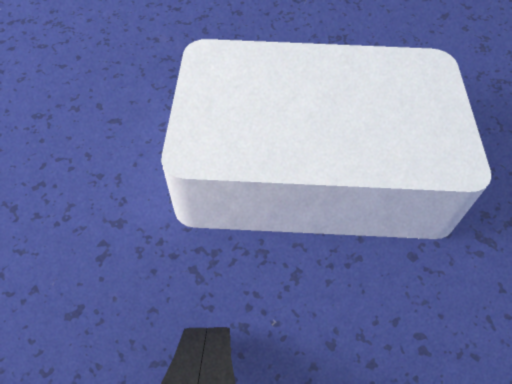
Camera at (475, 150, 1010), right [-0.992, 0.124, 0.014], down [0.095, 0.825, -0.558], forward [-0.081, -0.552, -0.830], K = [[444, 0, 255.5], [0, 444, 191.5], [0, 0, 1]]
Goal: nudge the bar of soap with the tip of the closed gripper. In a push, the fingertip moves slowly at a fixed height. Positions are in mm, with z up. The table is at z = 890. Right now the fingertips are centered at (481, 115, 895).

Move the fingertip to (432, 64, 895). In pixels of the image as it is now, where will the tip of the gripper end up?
(346, 159)

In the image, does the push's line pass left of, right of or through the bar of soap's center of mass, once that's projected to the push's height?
Right of it

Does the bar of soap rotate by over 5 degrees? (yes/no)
yes

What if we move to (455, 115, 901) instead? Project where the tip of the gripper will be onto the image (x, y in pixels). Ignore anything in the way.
(310, 313)

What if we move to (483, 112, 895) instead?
(200, 319)

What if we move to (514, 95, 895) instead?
(85, 272)

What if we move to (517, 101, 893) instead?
(74, 297)
